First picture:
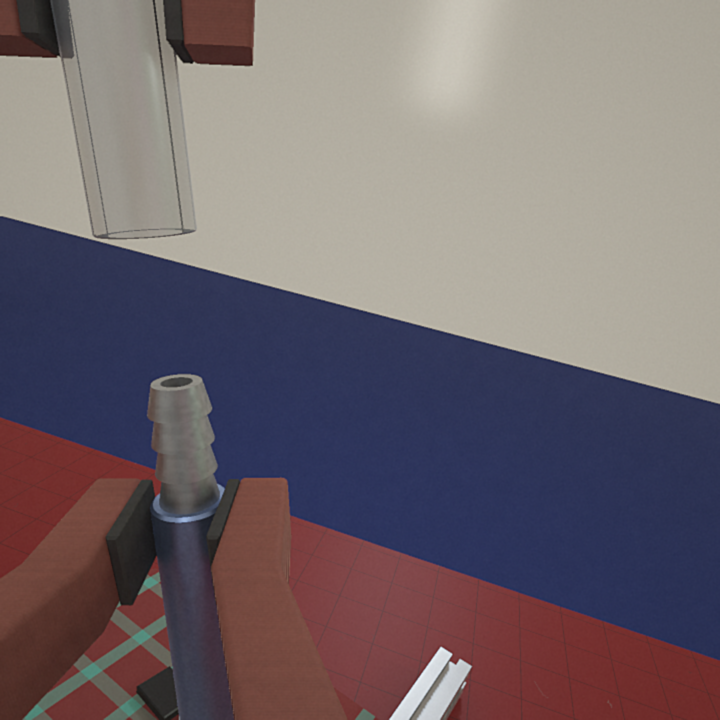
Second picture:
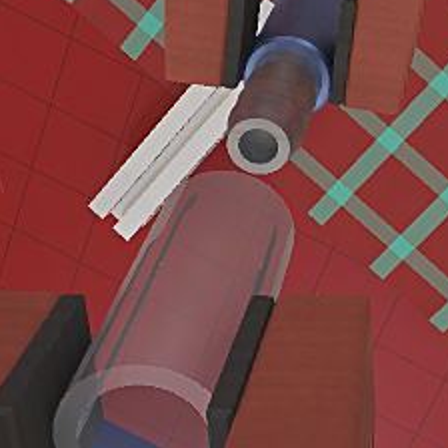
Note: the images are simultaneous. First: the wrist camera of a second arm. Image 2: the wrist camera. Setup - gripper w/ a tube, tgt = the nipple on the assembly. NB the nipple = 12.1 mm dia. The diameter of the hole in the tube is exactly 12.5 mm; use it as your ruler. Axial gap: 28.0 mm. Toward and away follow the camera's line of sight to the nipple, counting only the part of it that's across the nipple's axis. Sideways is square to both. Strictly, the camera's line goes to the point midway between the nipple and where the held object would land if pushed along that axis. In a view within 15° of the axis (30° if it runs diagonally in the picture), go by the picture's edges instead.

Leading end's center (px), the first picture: (146,233)
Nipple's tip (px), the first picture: (176,382)
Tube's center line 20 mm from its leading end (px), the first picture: (127,105)
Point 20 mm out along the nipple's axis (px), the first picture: (164,277)
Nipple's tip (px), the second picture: (258,146)
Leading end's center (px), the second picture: (227,229)
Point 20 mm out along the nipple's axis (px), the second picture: (229,214)
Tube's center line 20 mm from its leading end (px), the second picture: (191,319)
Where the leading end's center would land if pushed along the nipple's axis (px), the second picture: (268,131)
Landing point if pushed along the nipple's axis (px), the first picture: (165,387)
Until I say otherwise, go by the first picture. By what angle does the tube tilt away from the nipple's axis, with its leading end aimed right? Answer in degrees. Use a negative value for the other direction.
1
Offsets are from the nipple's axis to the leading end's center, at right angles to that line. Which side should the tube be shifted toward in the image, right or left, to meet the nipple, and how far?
Right, 2.2 mm
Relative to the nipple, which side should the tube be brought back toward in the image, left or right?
Right
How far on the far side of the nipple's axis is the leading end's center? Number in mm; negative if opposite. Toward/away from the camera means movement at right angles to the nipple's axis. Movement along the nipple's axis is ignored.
-2.1
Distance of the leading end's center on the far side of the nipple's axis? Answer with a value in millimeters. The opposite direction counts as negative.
-2.1
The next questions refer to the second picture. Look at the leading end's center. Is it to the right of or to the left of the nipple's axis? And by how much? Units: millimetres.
0.6 mm right
